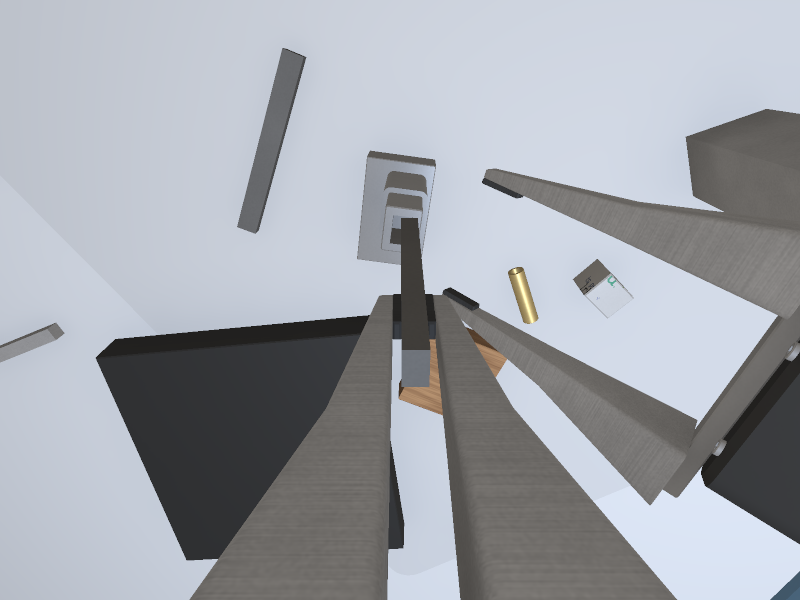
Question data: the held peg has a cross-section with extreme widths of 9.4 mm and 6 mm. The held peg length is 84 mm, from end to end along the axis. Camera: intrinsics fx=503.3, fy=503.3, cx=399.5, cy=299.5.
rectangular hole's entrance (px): (401, 230)
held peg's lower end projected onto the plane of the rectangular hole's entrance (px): (409, 228)
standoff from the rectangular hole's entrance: 2 mm
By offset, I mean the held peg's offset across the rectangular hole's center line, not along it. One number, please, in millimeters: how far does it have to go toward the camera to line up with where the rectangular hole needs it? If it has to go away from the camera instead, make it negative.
-1 mm
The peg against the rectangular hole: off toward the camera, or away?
toward the camera
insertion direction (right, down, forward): [0.03, -0.44, 0.90]
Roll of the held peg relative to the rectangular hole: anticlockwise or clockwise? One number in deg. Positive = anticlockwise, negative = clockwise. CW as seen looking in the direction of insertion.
7.3
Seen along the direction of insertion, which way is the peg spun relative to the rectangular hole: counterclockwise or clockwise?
It's spun counterclockwise.
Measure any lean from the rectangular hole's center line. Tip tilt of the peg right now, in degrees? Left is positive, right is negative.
+1.9°
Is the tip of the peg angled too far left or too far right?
Too far left
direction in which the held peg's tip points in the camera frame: [0.00, -0.47, 0.89]
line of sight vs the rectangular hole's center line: 18.1 degrees
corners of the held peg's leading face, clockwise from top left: (400, 217), (417, 217), (417, 242), (400, 242)
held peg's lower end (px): (409, 230)
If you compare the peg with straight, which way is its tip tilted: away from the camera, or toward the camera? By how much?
Toward the camera, 1.8 degrees
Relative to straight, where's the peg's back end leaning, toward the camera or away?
It's leaning away from the camera.
